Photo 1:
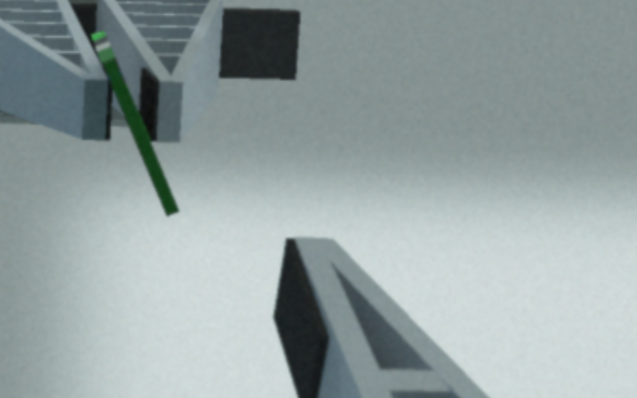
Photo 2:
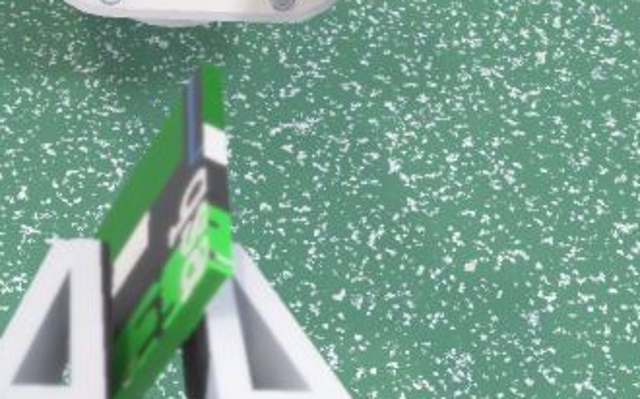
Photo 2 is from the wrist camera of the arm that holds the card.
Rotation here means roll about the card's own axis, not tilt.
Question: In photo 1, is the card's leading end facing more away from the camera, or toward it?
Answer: Toward
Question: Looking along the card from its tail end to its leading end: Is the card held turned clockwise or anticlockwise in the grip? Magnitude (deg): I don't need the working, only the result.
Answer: Clockwise, 25°
